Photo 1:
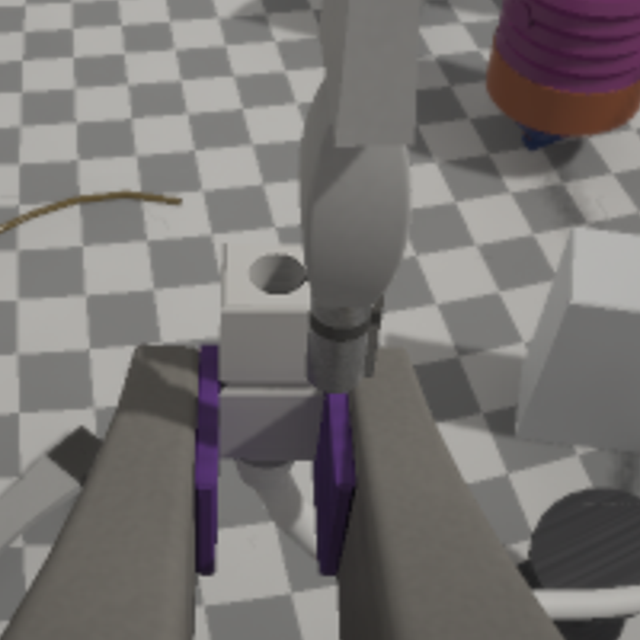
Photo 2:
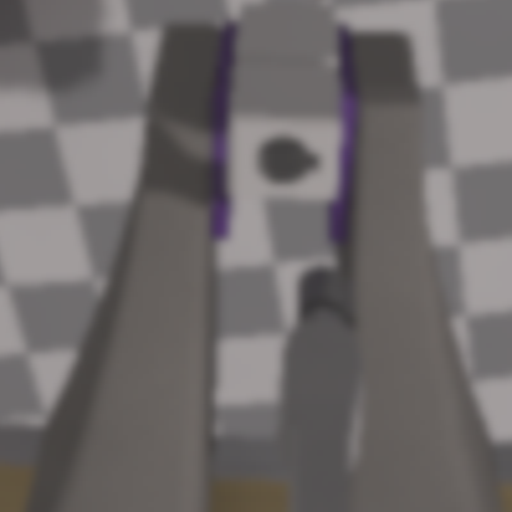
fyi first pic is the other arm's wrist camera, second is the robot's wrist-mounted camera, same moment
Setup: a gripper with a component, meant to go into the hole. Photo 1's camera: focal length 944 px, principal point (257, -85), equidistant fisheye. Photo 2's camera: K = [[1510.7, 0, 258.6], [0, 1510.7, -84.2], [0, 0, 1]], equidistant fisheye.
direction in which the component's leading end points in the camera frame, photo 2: [0.04, -0.30, 0.95]
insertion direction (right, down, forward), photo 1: [-0.03, 0.91, 0.42]
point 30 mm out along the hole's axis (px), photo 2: (276, 396)
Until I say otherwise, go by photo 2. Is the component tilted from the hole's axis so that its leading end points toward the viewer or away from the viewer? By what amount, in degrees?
away, 3°
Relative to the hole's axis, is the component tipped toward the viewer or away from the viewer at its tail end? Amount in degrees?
toward, 3°
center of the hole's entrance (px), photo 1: (277, 273)
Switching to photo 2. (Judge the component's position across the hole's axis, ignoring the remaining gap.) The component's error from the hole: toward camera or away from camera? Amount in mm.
Away from camera, 11 mm.
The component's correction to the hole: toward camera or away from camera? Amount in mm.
Toward camera, 11 mm.
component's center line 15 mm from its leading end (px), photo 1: (350, 212)
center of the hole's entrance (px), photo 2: (283, 160)
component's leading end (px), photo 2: (321, 284)
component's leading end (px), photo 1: (333, 373)
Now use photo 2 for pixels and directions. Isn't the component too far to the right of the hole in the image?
Yes
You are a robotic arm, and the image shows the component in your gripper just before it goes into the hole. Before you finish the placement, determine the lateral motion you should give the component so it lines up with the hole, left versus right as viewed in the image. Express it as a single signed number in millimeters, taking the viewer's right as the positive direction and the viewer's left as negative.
-3 mm
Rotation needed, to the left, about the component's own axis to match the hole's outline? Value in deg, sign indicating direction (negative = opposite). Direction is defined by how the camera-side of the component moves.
0
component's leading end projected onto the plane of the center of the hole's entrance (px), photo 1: (332, 384)
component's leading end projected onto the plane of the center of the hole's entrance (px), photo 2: (321, 275)
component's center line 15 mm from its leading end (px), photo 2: (320, 388)
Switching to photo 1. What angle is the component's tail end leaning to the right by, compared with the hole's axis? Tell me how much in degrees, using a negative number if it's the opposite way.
-1
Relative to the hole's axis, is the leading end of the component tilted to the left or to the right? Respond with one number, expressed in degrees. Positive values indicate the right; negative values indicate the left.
1
